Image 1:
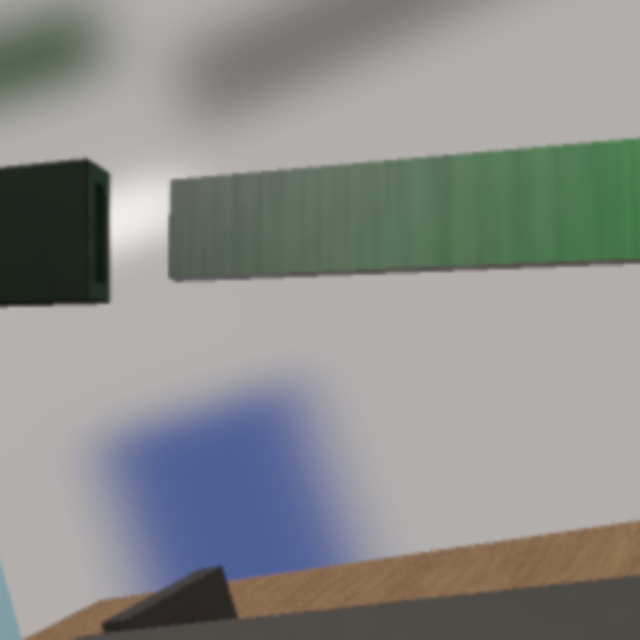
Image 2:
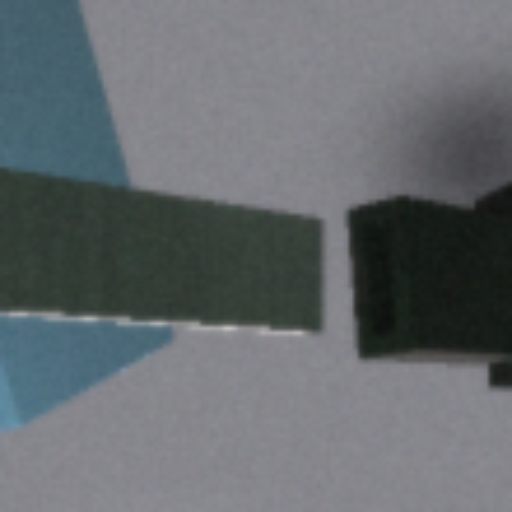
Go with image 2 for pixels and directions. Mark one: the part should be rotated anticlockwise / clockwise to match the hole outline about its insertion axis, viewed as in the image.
anticlockwise
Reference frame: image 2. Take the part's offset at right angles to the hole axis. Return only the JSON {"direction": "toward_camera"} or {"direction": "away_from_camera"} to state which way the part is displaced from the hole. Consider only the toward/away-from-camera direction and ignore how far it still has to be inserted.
{"direction": "away_from_camera"}
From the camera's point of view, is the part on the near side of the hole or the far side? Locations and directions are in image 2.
The far side.
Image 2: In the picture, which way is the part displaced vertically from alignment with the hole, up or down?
Down
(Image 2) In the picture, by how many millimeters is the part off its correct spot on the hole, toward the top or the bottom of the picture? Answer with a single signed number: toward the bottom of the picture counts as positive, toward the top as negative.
+0.9 mm
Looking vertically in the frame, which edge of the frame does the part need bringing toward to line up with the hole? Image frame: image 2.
The top edge
